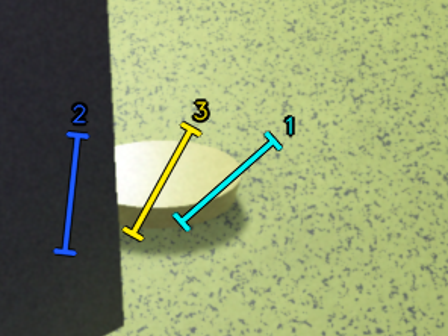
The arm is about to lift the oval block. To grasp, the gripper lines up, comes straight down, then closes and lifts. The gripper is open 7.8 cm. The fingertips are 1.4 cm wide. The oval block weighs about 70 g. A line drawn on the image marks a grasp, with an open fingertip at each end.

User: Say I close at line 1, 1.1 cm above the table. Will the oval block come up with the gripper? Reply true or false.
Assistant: false
